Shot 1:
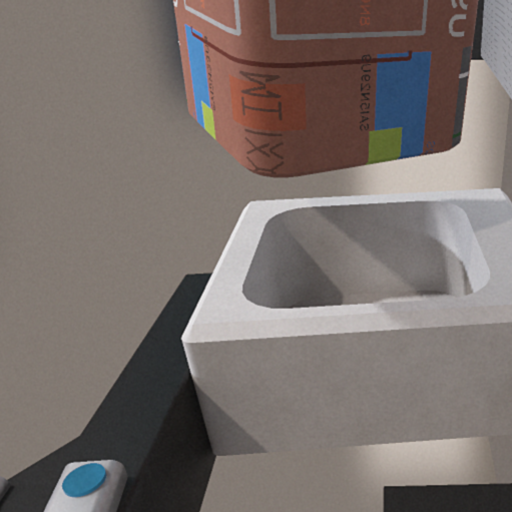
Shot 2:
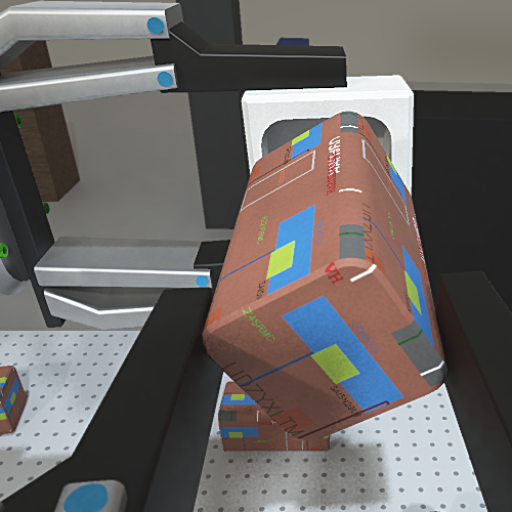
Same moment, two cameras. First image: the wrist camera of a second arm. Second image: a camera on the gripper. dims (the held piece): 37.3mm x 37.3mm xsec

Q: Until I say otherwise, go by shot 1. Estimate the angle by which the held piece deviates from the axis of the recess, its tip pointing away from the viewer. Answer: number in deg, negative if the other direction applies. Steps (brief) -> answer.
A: If it were straight, the held piece would be seen about 76° from end-on
It's seen about 72° from end-on
Its back end leans 76 - 72 = 4° toward the viewer, so its tip points away from the viewer
Answer: 4
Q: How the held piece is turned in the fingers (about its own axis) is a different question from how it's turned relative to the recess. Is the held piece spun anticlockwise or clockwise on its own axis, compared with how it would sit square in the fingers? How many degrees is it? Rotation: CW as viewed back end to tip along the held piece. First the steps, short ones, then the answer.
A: Across its tip, its midline runs from [219, 141] to [408, 118]
Square in the fingers, that would run from [216, 123] to [424, 133]
So it's rolled about 30° anticlockwise
Answer: Anticlockwise, 30°
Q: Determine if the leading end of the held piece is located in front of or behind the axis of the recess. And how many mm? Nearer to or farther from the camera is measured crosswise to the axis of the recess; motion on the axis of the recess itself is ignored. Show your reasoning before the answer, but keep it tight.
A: Shot 1: tip at [322, 128], recess at [366, 245]
Shot 2: tip at [333, 187], recess at [328, 181]
Let g be the gap along the axis, d the offset away from shot 1's camera, and s the offset to the right in shot 1
s ≈ -6.1 mm
In shot 1 it looks 20.4 mm out along the axis: 0.9 g + 0.44 d + 0.01 s = 20.4
In shot 2 it looks 1.2 mm across the axis (right is positive): 1.0 d + 0.02 s = 1.2
Solving: g = 22.1 mm, d = 1.3 mm
Answer: Behind, 1.3 mm
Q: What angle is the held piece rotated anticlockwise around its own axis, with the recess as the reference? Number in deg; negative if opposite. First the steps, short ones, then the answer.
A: Across its tip, its midline runs from [219, 141] to [408, 118]
Matched to the recess, that would run from [216, 123] to [424, 133]
So it's rolled about 29° anticlockwise
Answer: 29
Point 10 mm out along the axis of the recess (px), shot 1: [363, 195]
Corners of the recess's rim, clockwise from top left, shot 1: [271, 208], [459, 198], [500, 295], [232, 312]
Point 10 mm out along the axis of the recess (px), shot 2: [329, 192]
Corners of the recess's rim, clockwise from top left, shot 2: [258, 120], [391, 115], [391, 234], [271, 241]
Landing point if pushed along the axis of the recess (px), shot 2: [330, 163]
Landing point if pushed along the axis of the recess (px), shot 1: [334, 244]
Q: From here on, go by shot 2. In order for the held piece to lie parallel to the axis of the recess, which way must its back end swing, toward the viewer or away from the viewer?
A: Toward
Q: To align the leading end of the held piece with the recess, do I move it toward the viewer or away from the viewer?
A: Away
